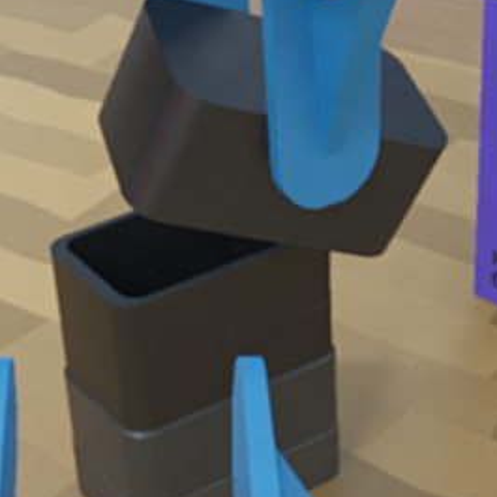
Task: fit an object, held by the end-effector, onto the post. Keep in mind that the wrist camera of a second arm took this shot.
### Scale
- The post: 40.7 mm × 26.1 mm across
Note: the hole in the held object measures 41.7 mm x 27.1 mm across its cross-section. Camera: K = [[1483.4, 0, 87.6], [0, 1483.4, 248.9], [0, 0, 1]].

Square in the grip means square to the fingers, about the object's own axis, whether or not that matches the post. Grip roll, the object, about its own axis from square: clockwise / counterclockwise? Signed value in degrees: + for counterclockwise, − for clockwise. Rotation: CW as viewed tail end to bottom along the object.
-10

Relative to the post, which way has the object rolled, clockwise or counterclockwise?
clockwise

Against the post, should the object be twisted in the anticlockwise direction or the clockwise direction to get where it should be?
anticlockwise

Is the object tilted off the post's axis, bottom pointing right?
no

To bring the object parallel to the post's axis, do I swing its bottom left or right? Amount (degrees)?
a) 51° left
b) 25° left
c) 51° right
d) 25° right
d

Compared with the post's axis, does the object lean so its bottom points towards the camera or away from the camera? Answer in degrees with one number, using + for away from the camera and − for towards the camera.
5

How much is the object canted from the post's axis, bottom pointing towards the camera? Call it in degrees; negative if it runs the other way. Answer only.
-5

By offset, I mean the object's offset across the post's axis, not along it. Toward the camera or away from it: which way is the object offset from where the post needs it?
Toward

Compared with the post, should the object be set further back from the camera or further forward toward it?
Further back
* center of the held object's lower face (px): (240, 182)
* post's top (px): (188, 235)
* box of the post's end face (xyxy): [41, 168, 339, 313]
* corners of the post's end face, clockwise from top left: (41, 243), (248, 168), (339, 227), (120, 313)
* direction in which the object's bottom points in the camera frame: [-0.33, 0.76, 0.56]
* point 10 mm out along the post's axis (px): (184, 181)
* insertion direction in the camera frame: [0.10, 0.85, 0.51]
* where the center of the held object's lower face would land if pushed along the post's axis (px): (244, 247)
